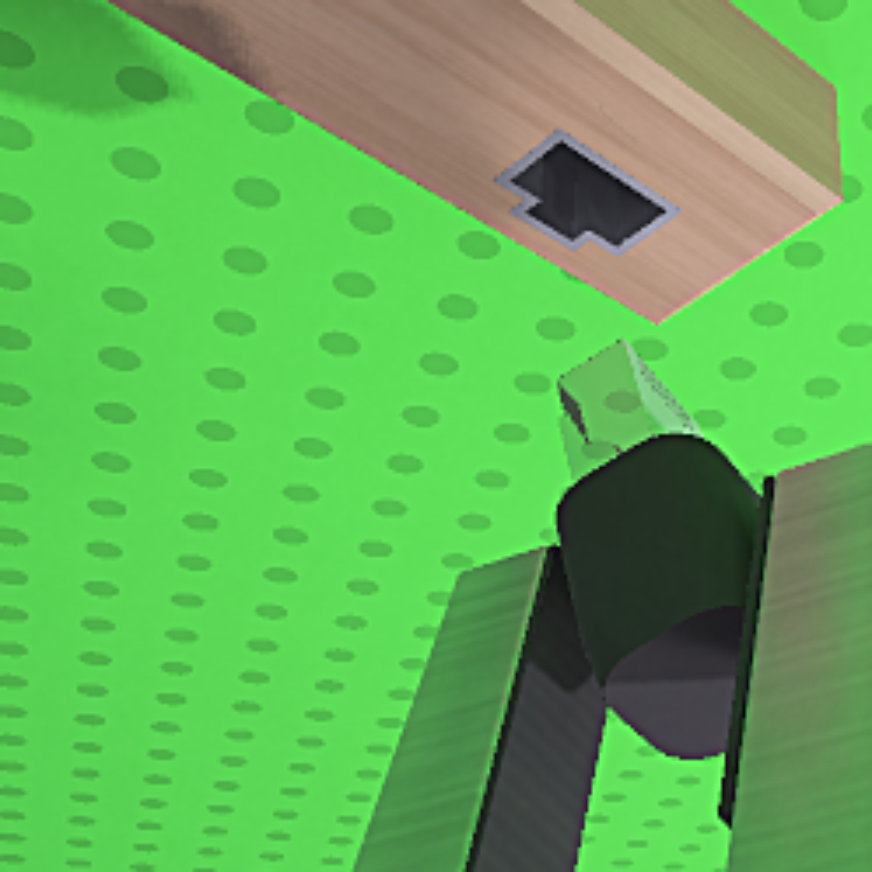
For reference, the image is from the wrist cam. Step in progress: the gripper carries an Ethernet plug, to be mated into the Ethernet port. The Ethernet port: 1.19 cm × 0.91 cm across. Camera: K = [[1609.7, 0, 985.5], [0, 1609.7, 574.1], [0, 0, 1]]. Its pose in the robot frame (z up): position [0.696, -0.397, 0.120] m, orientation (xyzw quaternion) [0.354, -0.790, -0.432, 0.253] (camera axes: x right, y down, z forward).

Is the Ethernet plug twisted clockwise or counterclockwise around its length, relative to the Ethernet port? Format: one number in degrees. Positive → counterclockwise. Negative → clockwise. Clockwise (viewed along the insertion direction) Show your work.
Across its tip, its midline runs from (585, 429) to (672, 374)
Matched to the Ethernet port, that would run from (596, 437) to (662, 366)
So it's rolled about 17° clockwise
Answer: -17
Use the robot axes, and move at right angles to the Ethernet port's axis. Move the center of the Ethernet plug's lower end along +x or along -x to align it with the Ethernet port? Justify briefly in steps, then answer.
Move right ≈ -3.8 mm, along [-0.78, -0.63, 0.00]
Move to the far side ≈ -3.1 mm, along [-0.63, 0.78, 0.00]
x: -3.8 × -0.78 + -3.1 × -0.63 = 4.9 mm
Answer: +x
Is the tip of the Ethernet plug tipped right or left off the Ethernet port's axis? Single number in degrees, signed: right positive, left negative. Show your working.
Tip at (629, 402)
30 mm back along its center line: (700, 646)
If it were straight, that would be at (622, 725)
The difference has a component of 72.1 px right
At about 13.89 px/mm, that's 72.1 / 13.89 = 5.2 mm
Its tail end leans asin(5.2 / 30) = 10° that way, so its tip points left
Answer: -10
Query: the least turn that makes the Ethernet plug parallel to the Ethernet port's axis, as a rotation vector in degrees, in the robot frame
[-20, -3, 0]
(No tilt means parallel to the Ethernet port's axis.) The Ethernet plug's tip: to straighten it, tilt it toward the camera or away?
Toward, by 18°.
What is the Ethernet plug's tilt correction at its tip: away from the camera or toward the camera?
The tip needs 18° toward the camera.
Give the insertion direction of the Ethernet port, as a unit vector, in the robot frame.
[0.00, 0.00, -1.00]
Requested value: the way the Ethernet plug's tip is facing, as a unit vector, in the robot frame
[-0.06, 0.35, -0.94]
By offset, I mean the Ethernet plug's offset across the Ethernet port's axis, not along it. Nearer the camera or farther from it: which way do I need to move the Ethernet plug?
Nearer the camera.
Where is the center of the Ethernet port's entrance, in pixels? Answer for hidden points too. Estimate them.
(589, 195)
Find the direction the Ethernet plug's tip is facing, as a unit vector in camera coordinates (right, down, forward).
[-0.32, -0.66, 0.68]
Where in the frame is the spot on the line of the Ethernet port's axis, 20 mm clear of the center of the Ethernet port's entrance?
(583, 377)
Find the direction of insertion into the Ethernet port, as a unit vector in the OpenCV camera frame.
[-0.09, -0.86, 0.50]
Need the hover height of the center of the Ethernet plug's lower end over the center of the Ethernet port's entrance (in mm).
20.0 mm
